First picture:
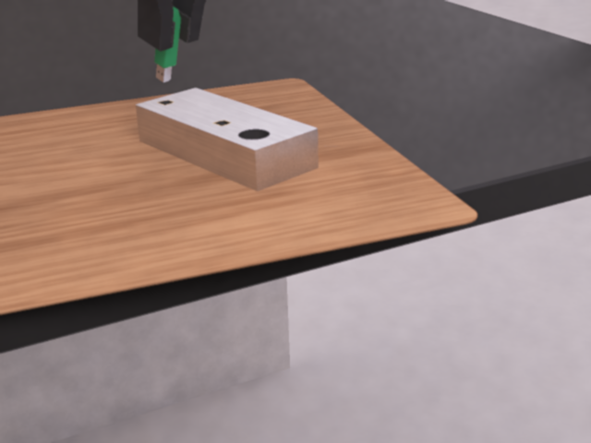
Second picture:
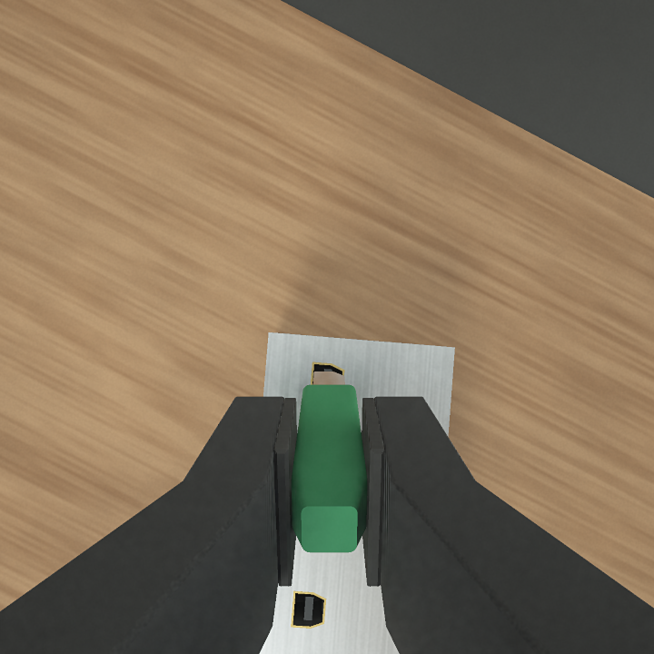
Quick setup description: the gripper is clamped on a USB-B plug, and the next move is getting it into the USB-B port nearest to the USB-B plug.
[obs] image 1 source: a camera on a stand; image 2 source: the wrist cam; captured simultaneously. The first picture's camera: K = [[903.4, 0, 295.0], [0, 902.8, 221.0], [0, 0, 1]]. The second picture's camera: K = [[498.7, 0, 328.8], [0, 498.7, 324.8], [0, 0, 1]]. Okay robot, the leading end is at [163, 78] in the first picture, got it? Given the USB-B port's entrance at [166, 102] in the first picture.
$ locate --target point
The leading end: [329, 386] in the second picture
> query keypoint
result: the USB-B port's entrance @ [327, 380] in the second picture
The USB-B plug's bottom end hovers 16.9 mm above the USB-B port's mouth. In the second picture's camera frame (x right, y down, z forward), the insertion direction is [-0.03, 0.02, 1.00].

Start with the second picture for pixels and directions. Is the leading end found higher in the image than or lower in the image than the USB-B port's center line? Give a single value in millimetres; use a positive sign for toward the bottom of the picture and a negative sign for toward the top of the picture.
0
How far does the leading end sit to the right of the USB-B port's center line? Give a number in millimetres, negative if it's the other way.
0
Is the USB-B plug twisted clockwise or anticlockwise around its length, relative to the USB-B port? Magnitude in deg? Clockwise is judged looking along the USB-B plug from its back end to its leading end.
Anticlockwise, 5 degrees
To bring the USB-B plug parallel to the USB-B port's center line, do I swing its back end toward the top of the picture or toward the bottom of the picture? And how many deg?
Up, 17 degrees
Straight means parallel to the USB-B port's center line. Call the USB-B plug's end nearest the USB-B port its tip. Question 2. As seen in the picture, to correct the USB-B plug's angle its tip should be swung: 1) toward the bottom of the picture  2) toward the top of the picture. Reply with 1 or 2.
1
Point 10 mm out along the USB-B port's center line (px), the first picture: [164, 88]
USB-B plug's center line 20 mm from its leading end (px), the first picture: [166, 53]
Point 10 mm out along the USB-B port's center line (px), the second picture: [328, 384]
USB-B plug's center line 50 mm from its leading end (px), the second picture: [329, 519]
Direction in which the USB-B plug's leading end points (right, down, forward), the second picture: [0.00, -0.27, 0.96]
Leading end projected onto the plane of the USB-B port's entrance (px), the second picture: [327, 380]
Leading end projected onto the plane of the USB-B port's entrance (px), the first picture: [166, 102]
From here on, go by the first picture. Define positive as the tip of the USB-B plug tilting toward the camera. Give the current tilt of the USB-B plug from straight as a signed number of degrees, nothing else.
-14
